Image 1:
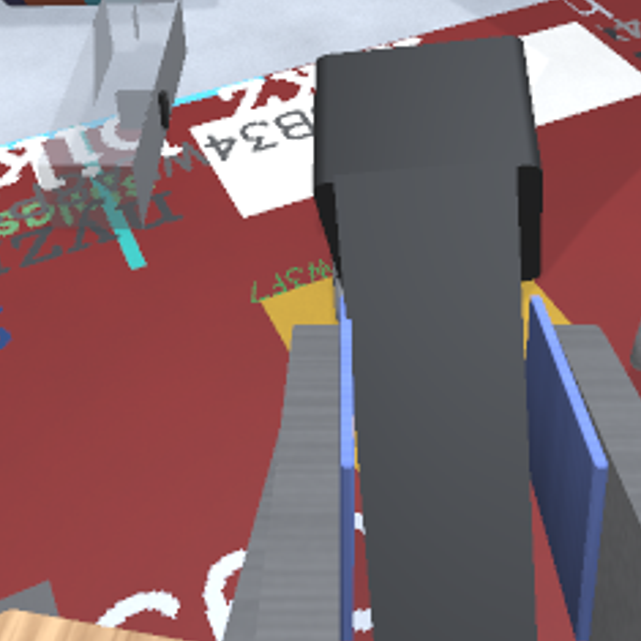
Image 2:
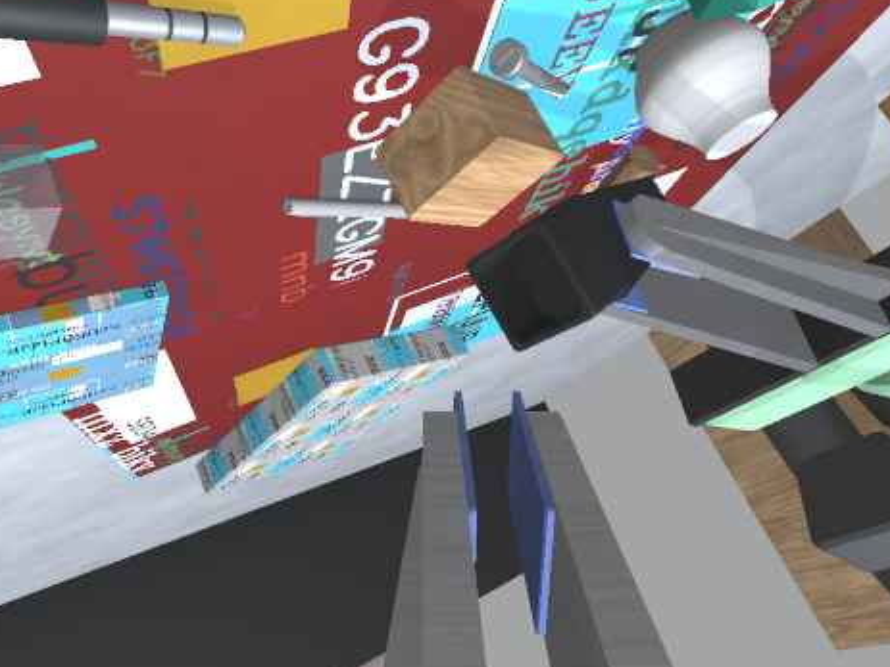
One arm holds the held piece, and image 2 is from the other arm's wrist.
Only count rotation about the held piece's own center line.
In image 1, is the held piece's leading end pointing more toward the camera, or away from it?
Away
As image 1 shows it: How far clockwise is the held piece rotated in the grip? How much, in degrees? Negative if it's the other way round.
-9
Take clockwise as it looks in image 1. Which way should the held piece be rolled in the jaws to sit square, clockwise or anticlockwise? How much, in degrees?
Clockwise, 9°
